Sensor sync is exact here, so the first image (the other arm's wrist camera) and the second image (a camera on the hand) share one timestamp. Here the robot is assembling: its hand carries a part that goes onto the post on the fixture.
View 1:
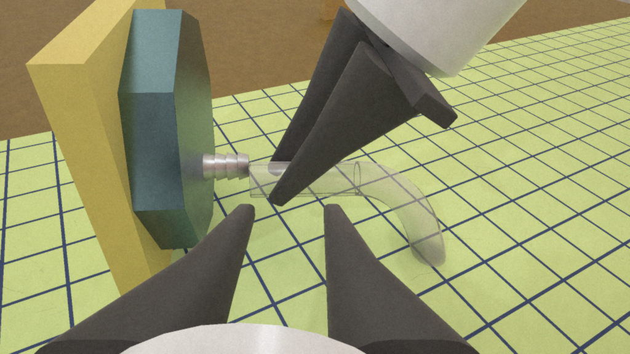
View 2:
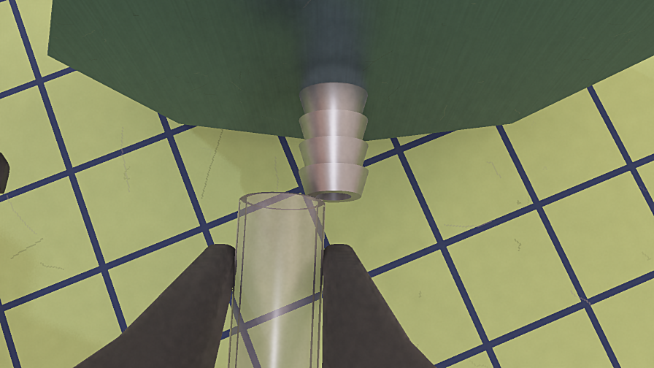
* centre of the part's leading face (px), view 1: (250,179)
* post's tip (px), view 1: (249,165)
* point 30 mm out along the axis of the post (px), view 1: (306,163)
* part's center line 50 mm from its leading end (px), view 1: (348,178)
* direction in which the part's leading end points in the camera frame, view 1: [-1.00, 0.01, -0.09]
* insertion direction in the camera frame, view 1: [-0.99, 0.04, -0.12]
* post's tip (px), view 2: (333,196)
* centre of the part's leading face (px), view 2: (282,201)
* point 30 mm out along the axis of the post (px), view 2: (334,343)
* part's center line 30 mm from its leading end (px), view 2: (274,347)
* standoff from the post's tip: 0.8 mm
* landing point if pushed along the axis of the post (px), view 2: (282,197)
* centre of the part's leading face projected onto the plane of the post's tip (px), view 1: (248,180)

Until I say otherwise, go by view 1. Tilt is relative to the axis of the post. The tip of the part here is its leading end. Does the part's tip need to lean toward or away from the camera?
It needs to lean toward the camera.

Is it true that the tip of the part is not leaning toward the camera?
Yes

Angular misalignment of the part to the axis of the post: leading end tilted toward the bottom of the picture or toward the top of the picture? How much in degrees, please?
up, 1°

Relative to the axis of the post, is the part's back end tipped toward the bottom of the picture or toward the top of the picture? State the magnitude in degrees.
down, 1°

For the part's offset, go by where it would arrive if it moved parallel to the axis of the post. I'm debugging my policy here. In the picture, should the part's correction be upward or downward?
Upward

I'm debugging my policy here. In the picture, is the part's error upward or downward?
Downward

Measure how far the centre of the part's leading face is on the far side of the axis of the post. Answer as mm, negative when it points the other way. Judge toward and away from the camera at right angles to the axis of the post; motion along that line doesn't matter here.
-7.9

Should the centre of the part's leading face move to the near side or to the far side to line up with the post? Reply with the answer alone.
far side
